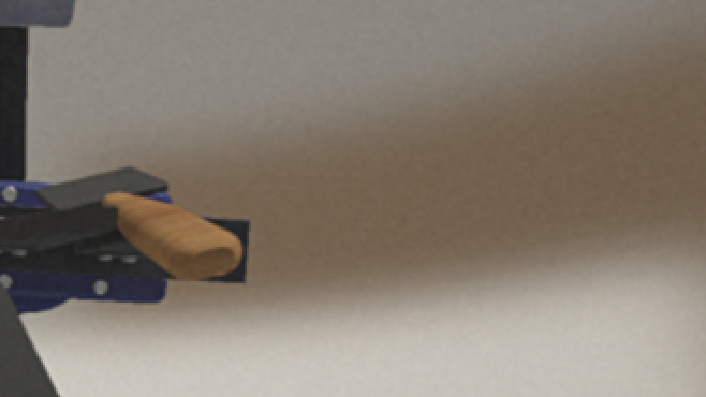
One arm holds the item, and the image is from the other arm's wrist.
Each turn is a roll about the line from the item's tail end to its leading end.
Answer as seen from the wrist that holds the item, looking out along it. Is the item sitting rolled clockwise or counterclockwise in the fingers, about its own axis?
clockwise
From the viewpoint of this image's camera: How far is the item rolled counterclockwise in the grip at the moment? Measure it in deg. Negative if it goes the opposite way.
17
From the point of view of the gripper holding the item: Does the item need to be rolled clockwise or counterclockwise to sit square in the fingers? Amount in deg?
17 deg counterclockwise
